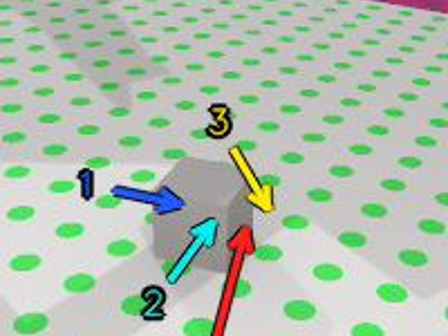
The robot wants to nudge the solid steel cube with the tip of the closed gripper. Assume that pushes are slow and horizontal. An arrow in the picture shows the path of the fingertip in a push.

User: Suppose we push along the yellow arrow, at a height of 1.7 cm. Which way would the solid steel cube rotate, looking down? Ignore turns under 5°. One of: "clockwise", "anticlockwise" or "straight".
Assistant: clockwise
